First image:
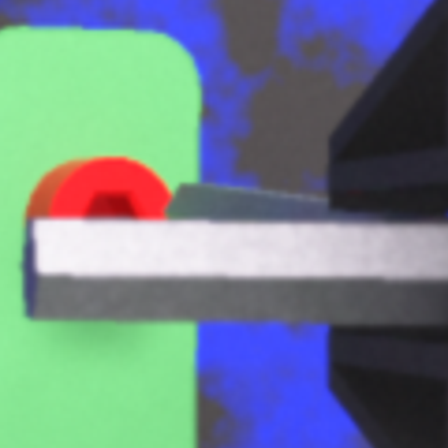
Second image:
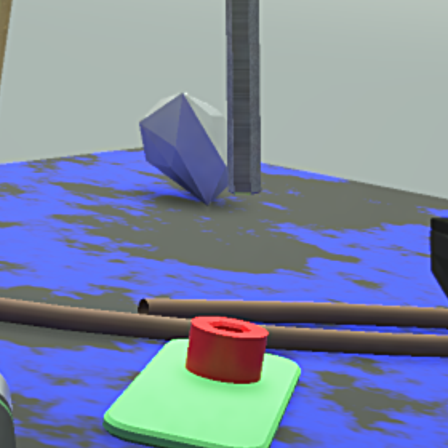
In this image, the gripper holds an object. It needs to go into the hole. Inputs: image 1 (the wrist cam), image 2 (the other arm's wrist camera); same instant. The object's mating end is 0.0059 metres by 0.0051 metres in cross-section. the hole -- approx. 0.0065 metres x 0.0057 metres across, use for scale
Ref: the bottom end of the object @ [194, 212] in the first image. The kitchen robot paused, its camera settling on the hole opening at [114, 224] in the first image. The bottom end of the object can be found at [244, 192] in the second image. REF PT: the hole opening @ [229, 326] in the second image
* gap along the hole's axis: 24 mm
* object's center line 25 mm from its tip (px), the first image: [269, 226]

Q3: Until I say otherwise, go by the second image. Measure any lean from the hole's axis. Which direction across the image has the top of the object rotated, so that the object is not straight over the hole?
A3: Left

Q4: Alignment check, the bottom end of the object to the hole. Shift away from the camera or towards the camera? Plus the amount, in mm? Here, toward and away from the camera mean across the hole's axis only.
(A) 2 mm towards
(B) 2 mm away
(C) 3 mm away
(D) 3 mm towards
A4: A

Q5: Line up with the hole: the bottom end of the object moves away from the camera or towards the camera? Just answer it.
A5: towards

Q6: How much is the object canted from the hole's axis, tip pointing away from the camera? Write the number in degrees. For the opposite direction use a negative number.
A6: 1
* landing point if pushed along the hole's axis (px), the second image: [224, 324]
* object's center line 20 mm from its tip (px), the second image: [243, 79]
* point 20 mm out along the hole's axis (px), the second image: [246, 215]
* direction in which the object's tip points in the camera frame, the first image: [-0.10, -0.07, 0.99]
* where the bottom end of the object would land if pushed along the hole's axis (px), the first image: [104, 210]
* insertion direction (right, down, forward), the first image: [-0.26, -0.03, 0.97]

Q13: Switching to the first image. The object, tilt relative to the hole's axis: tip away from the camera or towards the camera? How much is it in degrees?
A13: 9 degrees away

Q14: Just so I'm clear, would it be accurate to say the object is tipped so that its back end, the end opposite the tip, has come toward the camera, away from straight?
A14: Yes
